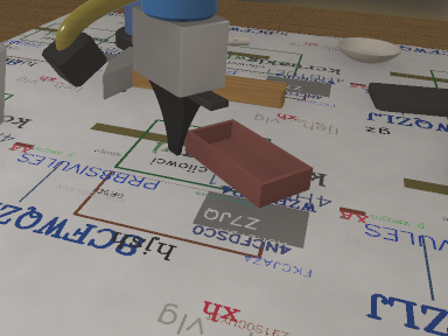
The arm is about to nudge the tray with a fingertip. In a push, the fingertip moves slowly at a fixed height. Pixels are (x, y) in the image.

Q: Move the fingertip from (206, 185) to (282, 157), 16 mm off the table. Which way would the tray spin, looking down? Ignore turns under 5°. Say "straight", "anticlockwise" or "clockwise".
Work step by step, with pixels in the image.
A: In the image, it goes mostly right.
The center of mass is at (244, 161). Projected to the push's height, it's at (245, 153).
The push's line passes below the center of mass.
Pushing right, below the center of mass, turns it counterclockwise.
Answer: anticlockwise
